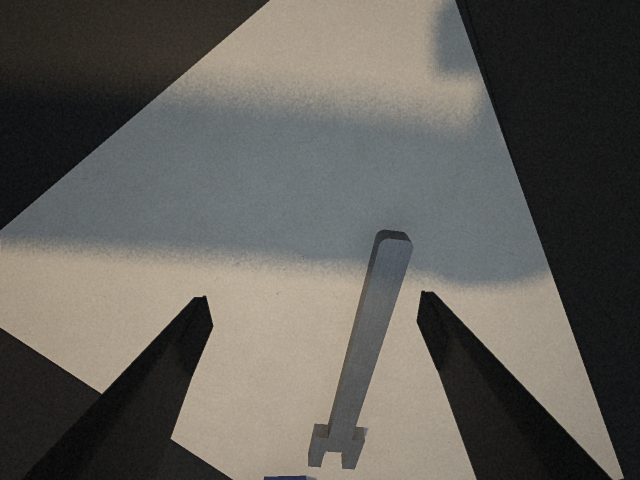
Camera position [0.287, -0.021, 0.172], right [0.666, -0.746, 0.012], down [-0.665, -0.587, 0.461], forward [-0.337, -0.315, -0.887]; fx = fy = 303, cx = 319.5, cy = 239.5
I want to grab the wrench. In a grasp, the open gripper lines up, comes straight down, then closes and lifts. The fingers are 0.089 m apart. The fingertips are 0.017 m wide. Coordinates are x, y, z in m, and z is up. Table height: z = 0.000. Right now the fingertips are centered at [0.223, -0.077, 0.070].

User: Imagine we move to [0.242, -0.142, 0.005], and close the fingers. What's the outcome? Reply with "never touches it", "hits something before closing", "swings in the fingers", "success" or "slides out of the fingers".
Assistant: swings in the fingers
